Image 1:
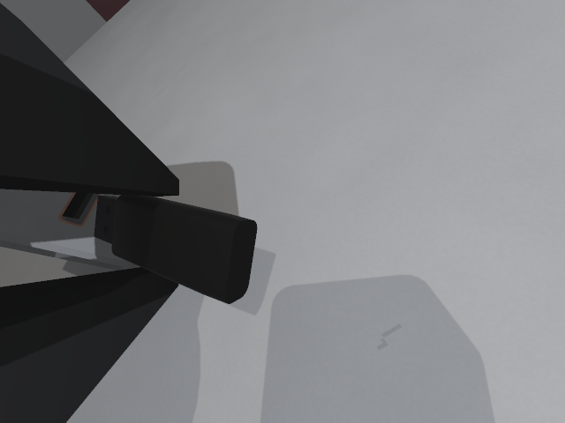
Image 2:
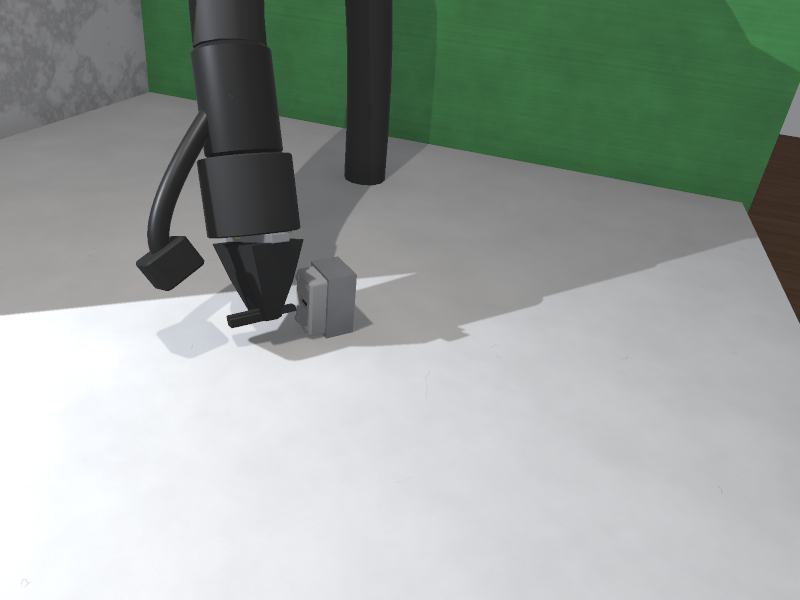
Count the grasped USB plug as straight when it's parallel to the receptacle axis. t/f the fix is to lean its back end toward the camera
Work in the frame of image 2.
true
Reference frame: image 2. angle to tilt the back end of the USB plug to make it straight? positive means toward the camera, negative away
+7°
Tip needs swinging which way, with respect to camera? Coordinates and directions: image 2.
Away from the camera.
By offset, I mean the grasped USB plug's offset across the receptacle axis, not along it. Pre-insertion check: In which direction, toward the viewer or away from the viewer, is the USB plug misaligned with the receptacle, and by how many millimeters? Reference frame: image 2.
Away from the viewer, 4 mm
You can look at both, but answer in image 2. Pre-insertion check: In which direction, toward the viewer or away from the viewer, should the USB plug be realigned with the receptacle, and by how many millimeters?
Toward the viewer, 4 mm
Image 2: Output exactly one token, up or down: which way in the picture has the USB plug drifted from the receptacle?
down
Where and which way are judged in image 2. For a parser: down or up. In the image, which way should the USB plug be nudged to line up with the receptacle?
up
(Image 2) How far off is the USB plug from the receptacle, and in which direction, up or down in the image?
2 mm down
